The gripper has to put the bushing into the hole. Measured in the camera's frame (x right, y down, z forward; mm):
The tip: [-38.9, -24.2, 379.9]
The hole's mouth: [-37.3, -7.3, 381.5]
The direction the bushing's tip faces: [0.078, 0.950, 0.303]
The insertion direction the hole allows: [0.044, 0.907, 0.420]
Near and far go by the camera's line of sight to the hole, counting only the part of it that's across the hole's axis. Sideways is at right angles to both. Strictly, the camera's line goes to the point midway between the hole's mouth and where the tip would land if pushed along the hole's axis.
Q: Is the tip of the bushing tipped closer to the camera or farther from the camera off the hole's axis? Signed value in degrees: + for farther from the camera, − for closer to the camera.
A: -7
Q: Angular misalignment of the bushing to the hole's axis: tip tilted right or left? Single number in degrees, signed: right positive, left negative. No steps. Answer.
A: +1
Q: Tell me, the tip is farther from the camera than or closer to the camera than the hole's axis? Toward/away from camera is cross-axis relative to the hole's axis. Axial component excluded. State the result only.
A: Farther
